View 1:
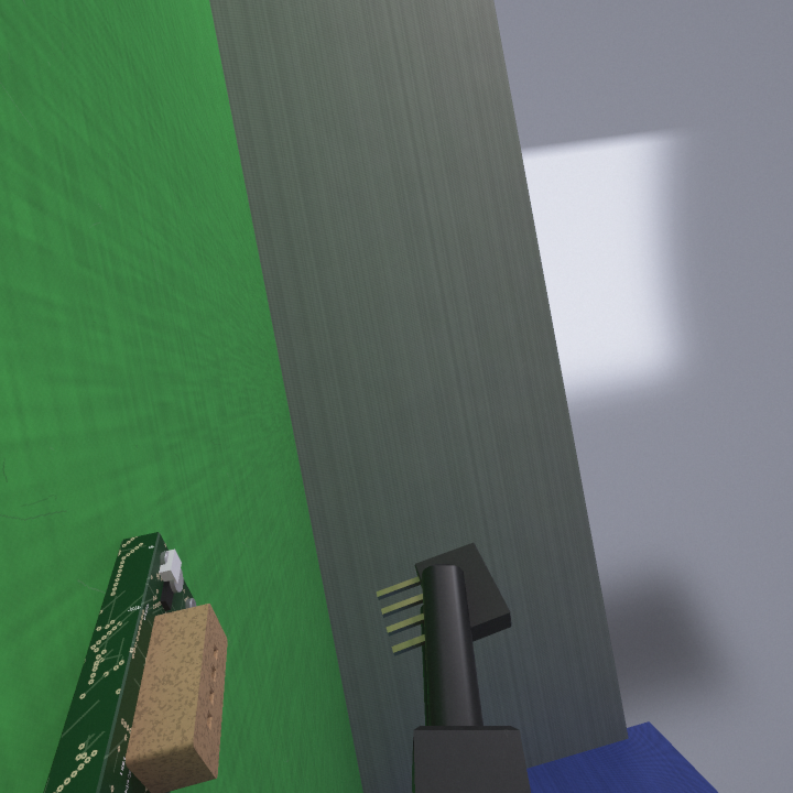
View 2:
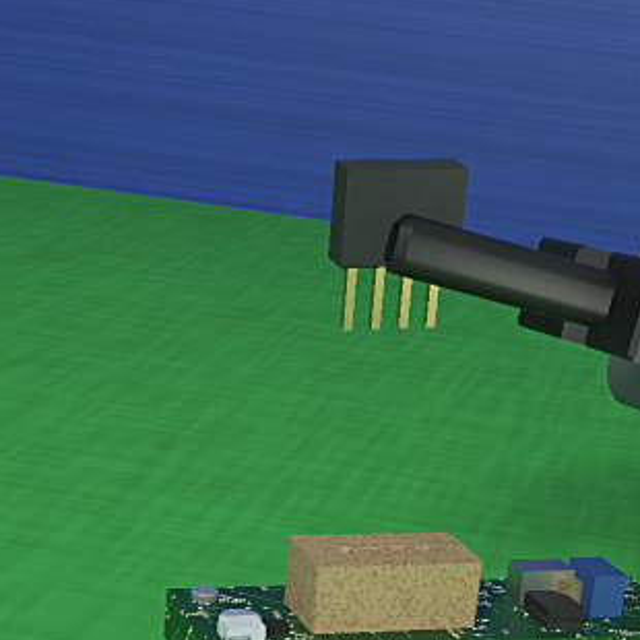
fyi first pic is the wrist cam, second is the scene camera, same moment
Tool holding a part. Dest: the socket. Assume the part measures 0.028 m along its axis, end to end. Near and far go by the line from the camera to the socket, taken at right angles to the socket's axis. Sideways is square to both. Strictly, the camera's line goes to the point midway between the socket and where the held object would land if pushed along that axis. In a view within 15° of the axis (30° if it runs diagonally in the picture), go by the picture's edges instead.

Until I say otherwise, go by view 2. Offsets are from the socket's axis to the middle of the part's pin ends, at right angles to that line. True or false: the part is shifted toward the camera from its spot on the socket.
True
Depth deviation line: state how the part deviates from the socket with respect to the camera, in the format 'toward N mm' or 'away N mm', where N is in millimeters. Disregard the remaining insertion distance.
toward 1.8 mm
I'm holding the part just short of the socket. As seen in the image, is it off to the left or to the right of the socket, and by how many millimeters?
To the left, 4.3 mm
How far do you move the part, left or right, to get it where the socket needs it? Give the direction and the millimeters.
4.3 mm right
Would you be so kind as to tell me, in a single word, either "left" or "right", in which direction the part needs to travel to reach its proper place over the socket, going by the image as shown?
right
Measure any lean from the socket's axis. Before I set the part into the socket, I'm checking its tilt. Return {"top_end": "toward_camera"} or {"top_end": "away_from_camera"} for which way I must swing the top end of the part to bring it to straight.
{"top_end": "away_from_camera"}
